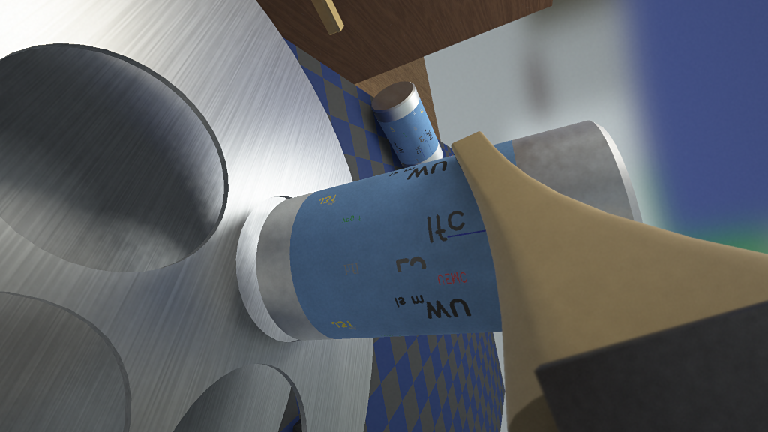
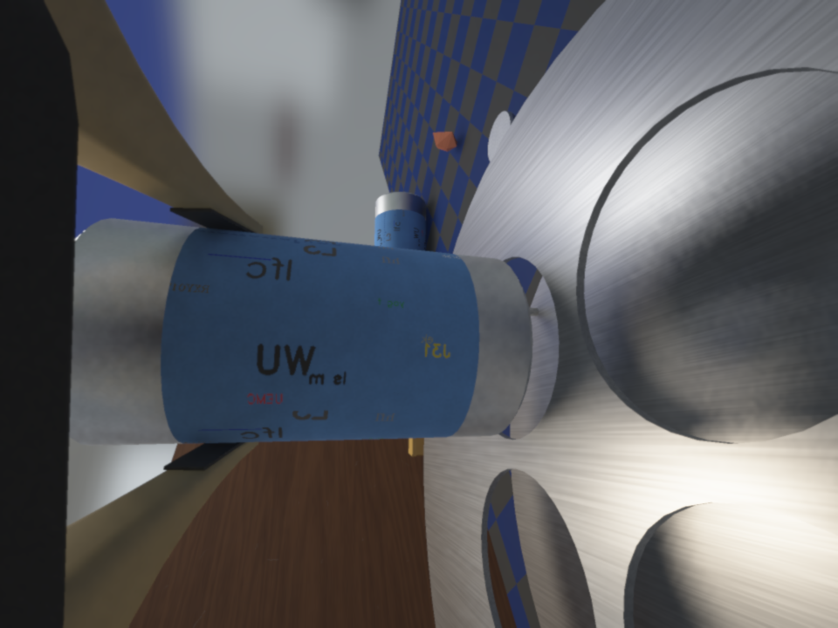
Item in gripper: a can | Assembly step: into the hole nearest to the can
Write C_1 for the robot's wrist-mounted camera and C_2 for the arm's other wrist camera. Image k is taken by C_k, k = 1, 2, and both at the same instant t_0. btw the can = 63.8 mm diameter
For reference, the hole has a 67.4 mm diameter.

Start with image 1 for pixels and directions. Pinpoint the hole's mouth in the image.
(294, 265)

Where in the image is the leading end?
(306, 266)

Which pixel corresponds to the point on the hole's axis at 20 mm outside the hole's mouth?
(330, 260)

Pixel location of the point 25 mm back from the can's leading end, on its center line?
(353, 259)

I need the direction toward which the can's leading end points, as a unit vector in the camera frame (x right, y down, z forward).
[-0.90, 0.19, 0.40]

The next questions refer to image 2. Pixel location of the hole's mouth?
(504, 346)

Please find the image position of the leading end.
(488, 345)

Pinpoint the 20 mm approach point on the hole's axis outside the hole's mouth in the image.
(455, 344)

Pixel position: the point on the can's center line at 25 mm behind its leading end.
(423, 342)

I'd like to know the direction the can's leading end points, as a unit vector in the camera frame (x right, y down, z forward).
[0.96, 0.06, 0.26]

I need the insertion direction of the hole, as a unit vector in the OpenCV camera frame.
[0.96, 0.06, 0.26]

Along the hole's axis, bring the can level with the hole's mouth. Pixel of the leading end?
(506, 346)

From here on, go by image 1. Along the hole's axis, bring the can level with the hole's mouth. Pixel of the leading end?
(293, 268)

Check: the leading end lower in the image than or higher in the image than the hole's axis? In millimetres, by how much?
1 mm lower

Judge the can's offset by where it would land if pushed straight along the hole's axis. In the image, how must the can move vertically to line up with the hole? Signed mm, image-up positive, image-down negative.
+1 mm

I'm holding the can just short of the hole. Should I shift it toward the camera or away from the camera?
I should shift it away from the camera.

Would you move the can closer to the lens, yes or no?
No
